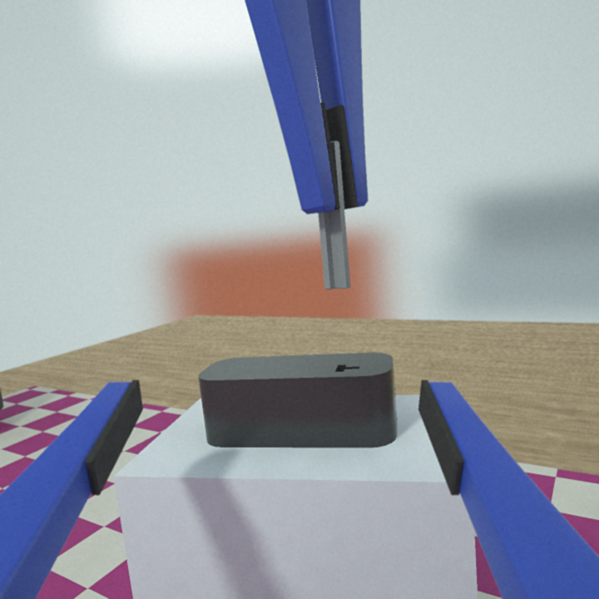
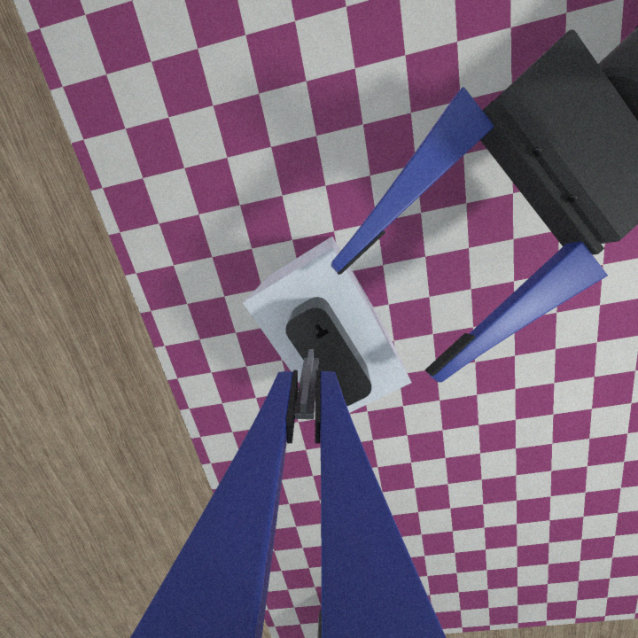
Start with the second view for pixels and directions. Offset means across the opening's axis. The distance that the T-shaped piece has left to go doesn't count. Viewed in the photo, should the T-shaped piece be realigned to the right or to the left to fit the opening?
Right

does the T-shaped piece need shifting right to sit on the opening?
yes

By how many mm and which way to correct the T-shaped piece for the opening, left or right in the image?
3.4 mm right

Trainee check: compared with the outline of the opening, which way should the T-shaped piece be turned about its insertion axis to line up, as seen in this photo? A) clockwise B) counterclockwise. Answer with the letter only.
B

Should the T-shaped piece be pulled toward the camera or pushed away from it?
pulled

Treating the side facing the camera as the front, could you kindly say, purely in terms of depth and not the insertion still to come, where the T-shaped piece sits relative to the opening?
Behind it

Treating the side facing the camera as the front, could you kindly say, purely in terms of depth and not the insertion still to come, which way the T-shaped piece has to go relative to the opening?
Toward the front
